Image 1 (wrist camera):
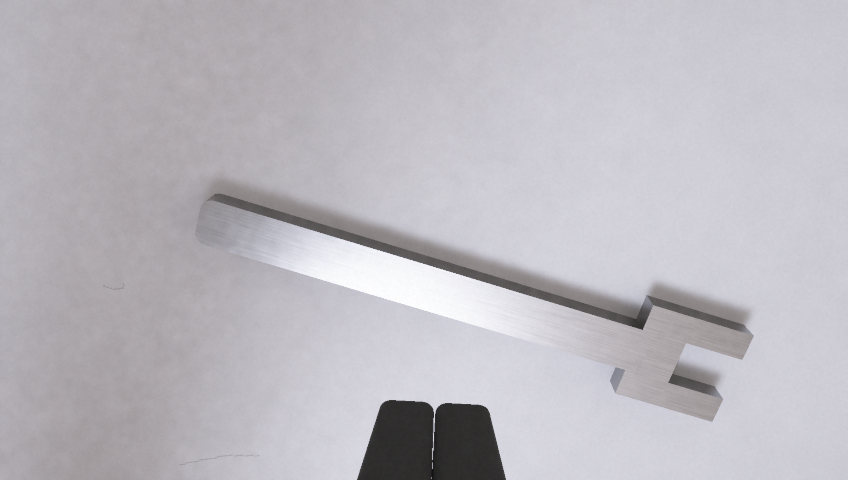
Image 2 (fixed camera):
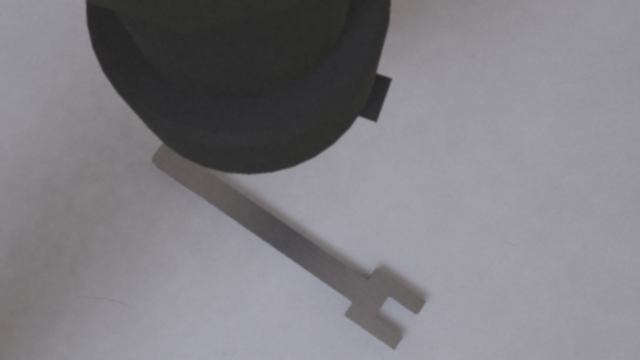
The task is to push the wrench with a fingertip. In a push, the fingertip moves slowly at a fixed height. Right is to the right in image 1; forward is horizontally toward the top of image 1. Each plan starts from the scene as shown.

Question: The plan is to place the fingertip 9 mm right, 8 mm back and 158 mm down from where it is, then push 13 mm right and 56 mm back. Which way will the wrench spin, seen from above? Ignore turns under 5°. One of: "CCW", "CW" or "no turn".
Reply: CCW

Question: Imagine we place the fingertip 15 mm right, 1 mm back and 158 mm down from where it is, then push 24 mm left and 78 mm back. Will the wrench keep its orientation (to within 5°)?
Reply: No.

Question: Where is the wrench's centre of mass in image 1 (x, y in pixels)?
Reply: [495, 303]
